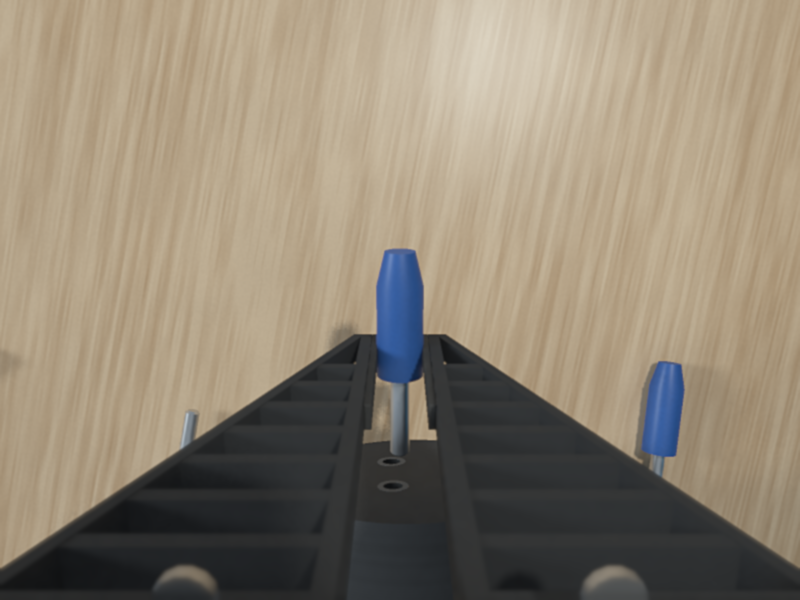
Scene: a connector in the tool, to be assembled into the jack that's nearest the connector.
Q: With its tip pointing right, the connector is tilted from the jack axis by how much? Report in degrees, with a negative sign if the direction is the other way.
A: -1.0

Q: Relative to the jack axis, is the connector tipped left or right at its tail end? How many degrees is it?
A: right, 1.0 degrees

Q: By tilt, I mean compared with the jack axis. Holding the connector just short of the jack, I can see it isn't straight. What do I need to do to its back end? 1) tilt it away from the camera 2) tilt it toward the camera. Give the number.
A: 1
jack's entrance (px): [393, 486]
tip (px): [400, 453]
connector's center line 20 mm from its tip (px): [400, 365]
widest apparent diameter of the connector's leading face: 13 px
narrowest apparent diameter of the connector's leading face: 6 px
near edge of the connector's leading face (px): [400, 456]
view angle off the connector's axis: 62.3 degrees
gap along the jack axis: 0.67 cm
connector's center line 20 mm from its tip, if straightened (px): [398, 361]
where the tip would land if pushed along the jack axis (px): [400, 483]
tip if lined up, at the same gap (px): [392, 455]
